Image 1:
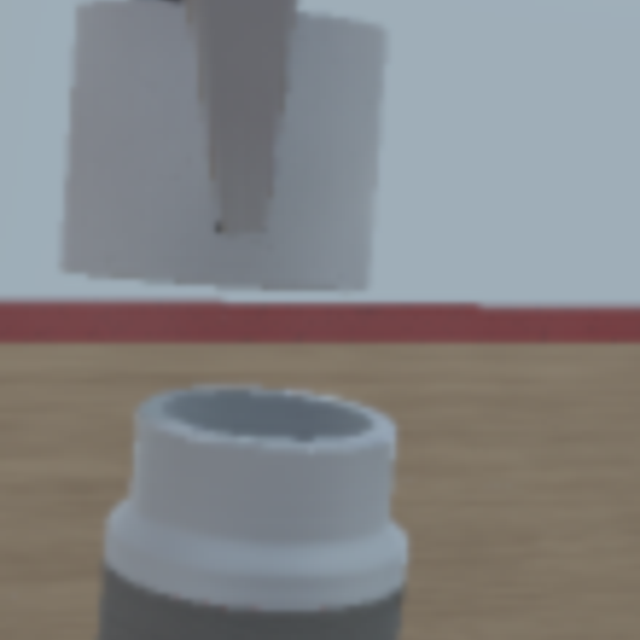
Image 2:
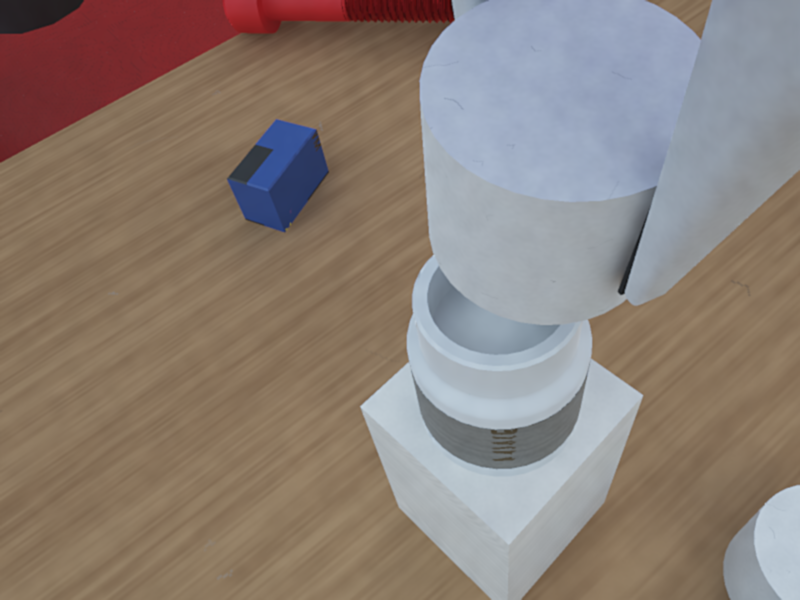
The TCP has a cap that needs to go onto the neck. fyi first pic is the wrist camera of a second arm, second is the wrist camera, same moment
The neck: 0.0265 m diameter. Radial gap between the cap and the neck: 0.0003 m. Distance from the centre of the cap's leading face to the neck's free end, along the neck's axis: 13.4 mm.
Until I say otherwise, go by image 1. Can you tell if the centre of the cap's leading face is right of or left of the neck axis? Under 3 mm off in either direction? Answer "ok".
left
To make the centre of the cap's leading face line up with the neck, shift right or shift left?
right
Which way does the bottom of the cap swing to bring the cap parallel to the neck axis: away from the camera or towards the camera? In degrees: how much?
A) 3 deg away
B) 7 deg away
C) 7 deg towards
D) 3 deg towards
B
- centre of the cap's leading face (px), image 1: [215, 280]
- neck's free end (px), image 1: [268, 414]
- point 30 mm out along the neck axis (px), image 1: [294, 122]
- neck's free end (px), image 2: [497, 293]
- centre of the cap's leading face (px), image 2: [541, 225]
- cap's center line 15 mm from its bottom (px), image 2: [554, 153]
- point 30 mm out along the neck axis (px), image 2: [495, 147]
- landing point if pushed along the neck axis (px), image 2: [537, 282]
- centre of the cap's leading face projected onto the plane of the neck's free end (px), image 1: [204, 409]
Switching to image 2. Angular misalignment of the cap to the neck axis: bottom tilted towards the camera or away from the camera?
away
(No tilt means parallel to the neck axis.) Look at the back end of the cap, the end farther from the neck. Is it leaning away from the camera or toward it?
Toward it
